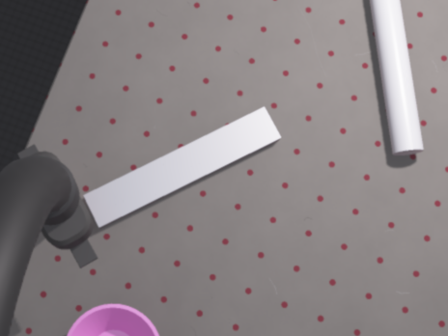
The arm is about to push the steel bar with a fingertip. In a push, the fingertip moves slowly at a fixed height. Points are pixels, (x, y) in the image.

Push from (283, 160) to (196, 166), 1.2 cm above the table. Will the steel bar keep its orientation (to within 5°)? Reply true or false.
false
